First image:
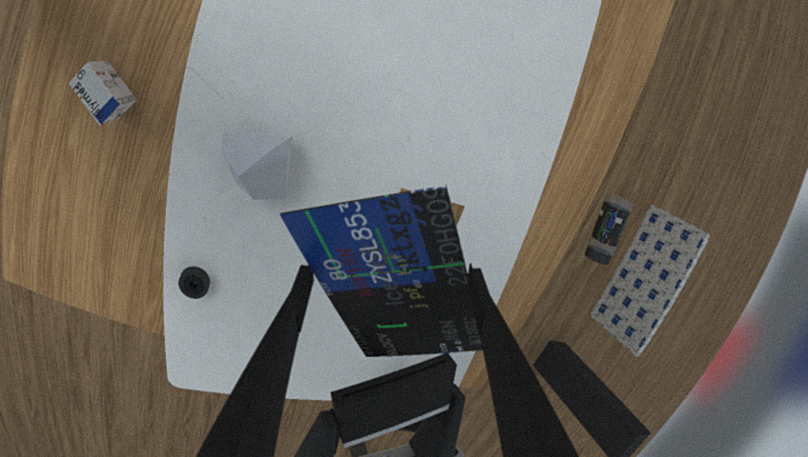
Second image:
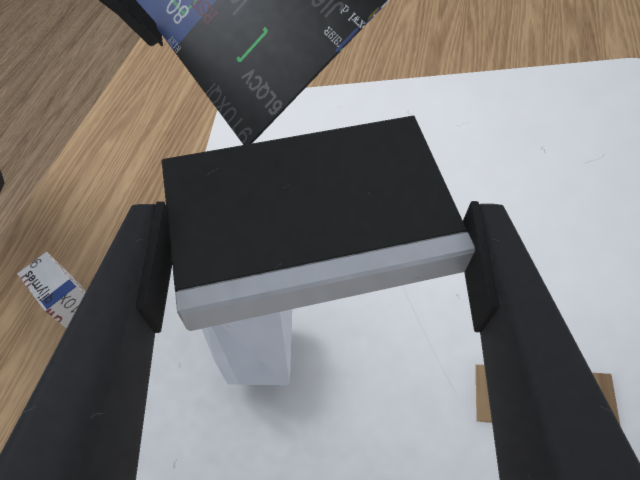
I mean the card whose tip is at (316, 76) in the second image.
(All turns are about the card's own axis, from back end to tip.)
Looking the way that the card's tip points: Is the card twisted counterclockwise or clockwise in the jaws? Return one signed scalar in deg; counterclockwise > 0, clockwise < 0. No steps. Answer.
-7
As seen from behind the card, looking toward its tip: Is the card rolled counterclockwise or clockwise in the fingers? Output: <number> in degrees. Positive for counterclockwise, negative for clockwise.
-7
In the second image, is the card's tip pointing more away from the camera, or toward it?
Toward
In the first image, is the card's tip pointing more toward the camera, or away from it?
Away
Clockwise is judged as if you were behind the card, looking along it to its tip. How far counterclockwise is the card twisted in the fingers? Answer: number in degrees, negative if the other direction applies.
-7
